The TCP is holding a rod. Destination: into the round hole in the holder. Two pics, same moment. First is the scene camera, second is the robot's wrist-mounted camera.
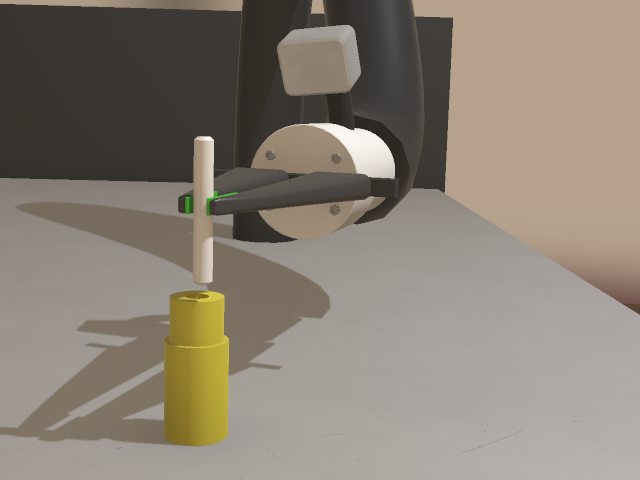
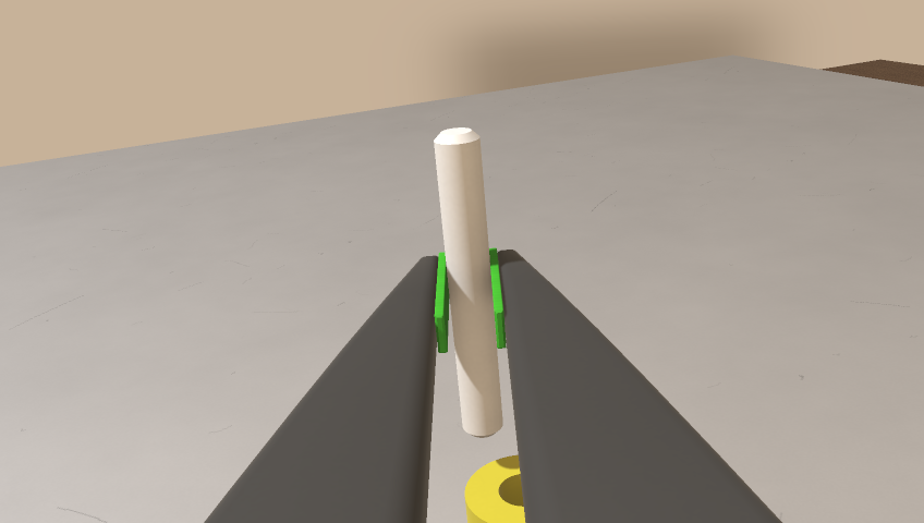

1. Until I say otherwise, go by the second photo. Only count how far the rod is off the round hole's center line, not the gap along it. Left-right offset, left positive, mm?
7 mm
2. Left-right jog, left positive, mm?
-7 mm
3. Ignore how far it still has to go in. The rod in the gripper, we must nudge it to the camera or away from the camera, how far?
To the camera, 9 mm.
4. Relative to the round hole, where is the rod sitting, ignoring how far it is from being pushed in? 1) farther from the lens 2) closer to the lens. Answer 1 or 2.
1
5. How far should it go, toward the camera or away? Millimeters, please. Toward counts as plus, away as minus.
+9 mm
